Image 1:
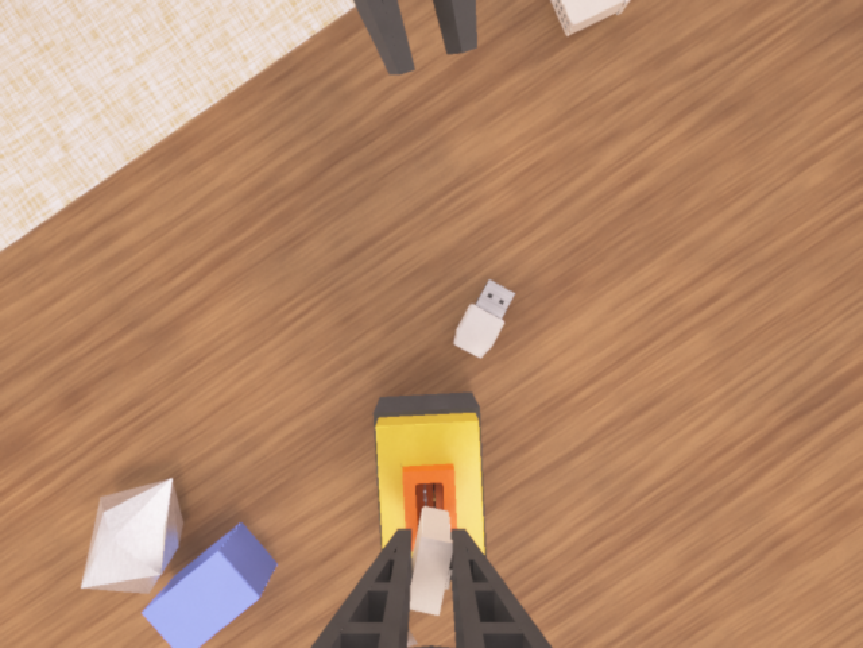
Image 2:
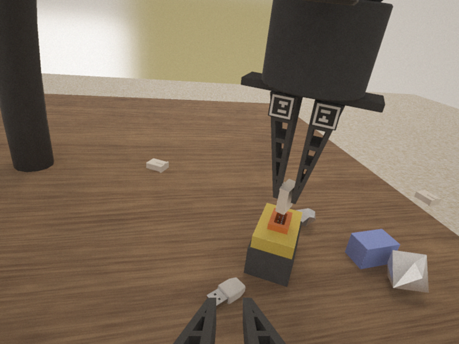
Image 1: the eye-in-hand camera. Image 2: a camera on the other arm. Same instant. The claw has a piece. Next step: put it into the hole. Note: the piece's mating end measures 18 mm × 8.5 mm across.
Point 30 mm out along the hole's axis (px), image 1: (432, 559)
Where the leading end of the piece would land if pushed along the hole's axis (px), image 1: (429, 525)
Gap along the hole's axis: 7 mm

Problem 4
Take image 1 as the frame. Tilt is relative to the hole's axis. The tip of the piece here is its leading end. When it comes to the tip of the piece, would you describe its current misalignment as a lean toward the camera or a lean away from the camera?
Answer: Away
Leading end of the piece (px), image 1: (430, 536)
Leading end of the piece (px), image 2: (283, 208)
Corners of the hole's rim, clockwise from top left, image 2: (277, 211), (287, 213), (284, 225), (273, 222)

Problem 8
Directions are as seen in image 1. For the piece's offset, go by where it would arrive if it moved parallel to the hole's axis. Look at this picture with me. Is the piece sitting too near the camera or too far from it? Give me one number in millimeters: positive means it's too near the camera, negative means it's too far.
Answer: -5 mm

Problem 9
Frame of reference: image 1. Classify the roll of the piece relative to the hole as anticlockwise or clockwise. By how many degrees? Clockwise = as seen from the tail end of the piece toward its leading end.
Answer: Clockwise, 15°

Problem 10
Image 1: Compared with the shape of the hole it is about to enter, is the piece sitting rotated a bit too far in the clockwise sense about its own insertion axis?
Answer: Yes
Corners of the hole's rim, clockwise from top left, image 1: (415, 483), (443, 482), (445, 537), (417, 539)

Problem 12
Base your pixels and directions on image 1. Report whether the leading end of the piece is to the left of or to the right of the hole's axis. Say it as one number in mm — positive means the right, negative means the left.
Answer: 0
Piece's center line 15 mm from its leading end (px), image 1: (430, 559)

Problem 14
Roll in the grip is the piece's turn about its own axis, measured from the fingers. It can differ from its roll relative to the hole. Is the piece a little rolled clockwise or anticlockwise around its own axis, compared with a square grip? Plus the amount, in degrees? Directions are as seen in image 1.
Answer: Clockwise, 12°
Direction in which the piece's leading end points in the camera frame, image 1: [0.00, 0.00, 1.00]
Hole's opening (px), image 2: (280, 217)
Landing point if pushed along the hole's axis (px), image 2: (282, 215)
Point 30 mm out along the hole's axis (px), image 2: (287, 188)
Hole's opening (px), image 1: (430, 510)

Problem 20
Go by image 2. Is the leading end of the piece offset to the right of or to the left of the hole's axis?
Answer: Right

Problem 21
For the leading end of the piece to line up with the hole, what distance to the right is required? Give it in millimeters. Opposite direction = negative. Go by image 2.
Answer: -1

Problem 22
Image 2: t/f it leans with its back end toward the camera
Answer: true

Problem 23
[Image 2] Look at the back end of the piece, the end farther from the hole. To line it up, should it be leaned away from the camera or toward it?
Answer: Away
